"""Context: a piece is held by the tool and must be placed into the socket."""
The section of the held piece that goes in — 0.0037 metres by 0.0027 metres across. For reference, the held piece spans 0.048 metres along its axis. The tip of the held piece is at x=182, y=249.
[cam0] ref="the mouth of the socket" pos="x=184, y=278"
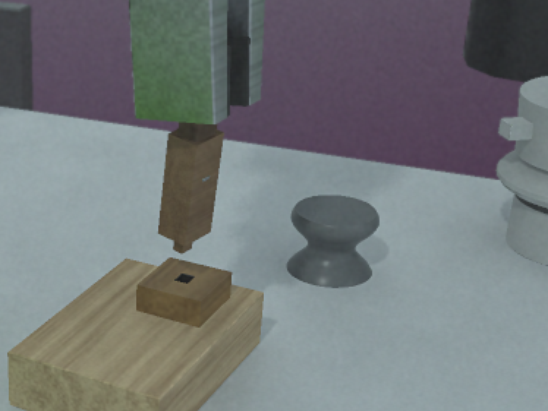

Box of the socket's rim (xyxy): [174, 273, 194, 283]
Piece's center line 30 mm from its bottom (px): x=195, y=135
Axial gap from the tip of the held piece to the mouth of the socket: 8.2 mm
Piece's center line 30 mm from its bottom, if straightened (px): x=188, y=129
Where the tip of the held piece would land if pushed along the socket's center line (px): x=180, y=280

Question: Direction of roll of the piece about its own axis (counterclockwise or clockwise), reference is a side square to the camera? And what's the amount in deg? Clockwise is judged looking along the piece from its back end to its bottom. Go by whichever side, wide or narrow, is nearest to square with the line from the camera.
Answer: Unclear from this view: somewhere between 56.0° clockwise and 12.0° clockwise. A closer look or another angle would help.

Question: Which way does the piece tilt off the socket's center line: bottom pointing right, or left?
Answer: Left

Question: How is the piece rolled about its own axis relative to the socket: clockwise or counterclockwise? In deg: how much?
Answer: Can't tell exactly from this view: probably between 27.0° clockwise and 17.0° counterclockwise. I'd look again from closer, or from another side.

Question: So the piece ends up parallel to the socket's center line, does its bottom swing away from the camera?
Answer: No

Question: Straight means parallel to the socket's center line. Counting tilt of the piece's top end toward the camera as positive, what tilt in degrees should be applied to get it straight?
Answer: -6.3°

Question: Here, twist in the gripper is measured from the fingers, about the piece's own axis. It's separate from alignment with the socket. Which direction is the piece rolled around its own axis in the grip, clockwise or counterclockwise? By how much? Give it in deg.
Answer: Can't tell exactly from this view: probably between 28.0° clockwise and 16.0° counterclockwise. A closer look or another angle would help.
